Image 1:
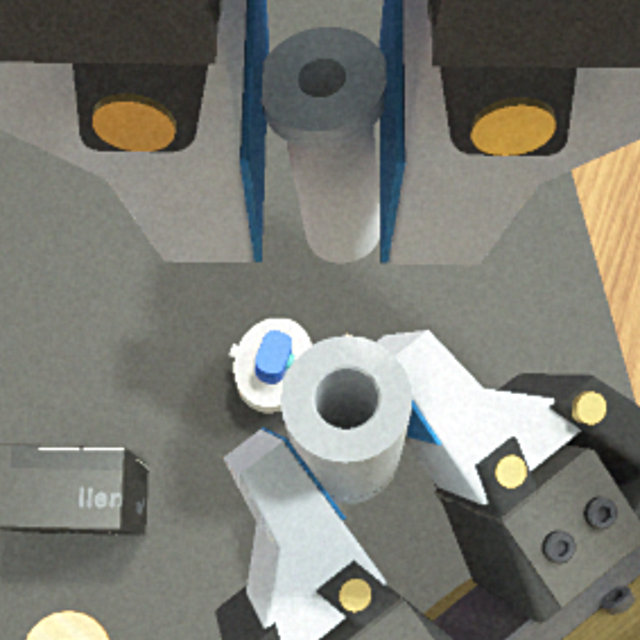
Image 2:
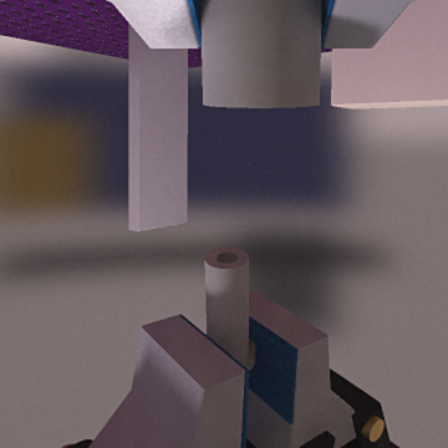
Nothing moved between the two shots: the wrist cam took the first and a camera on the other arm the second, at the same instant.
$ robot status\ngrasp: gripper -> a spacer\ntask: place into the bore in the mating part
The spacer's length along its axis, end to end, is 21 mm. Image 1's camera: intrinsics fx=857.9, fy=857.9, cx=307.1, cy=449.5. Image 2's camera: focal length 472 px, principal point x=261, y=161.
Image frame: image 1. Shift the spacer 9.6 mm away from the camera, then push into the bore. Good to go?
No. That move goes the wrong way. Tilt the spacer's tail end 4 degrees right and 6 degrees toward the camera, pivoting on its tip. Move the spacer 9.6 mm toward the camera. Then push it straight in.

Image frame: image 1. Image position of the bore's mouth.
x=346, y=397

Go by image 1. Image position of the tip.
x=343, y=230

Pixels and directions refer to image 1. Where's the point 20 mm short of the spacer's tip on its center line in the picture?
x=323, y=86

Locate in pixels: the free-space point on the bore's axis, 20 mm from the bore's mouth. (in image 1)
x=344, y=343

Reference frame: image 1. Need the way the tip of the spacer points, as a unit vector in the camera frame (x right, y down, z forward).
[0.12, 0.33, 0.94]

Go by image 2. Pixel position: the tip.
x=226, y=257

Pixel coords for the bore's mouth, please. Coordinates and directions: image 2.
x=261, y=104

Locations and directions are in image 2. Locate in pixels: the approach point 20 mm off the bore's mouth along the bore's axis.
x=261, y=234

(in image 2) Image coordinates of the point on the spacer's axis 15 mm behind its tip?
x=227, y=331

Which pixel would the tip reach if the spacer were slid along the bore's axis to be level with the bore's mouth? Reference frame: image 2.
x=224, y=101

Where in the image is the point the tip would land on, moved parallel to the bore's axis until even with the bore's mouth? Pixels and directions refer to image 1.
x=345, y=328

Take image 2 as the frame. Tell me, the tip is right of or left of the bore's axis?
left

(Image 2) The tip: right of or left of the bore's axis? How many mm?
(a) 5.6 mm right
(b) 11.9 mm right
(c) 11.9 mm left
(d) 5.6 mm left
d
